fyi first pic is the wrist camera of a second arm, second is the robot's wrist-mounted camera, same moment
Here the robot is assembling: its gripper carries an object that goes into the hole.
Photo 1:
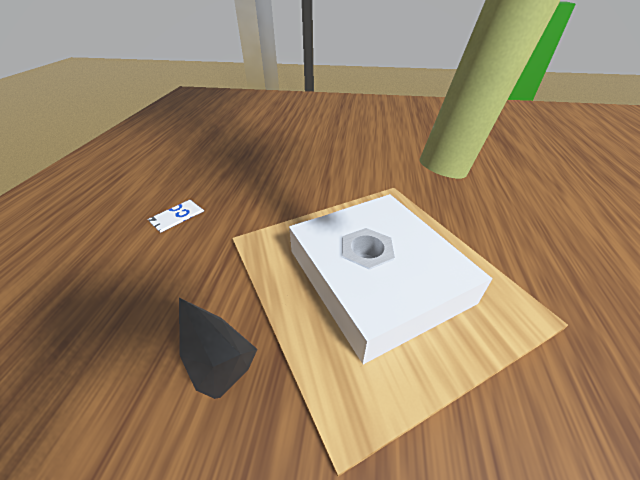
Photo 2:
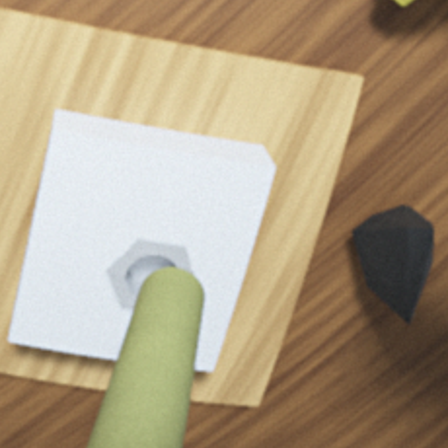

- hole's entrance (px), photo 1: (367, 246)
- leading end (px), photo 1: (442, 166)
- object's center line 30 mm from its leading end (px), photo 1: (492, 61)
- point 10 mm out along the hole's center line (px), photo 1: (369, 231)
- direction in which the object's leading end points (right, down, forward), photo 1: [-0.19, 0.77, 0.61]
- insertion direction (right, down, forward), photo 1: [0.01, 0.74, 0.67]
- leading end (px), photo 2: (172, 296)
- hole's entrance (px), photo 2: (152, 277)
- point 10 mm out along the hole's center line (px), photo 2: (154, 294)
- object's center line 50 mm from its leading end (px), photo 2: (143, 416)
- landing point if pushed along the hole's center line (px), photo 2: (153, 202)
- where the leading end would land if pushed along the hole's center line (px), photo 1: (410, 277)
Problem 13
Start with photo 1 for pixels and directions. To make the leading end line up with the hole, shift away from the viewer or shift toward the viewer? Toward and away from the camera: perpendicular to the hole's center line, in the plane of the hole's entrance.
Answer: away
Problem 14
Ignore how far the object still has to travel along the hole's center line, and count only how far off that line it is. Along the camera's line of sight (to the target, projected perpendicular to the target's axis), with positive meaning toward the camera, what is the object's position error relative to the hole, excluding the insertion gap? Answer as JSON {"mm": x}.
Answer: {"mm": 14.4}
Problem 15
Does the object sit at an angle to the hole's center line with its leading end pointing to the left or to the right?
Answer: left
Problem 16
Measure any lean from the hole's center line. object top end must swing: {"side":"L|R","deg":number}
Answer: {"side":"L","deg":9}
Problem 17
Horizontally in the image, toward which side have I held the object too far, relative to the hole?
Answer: The right.
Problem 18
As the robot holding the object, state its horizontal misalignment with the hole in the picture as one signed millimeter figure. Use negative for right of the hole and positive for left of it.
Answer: -21.8 mm
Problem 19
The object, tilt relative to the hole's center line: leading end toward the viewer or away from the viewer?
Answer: toward
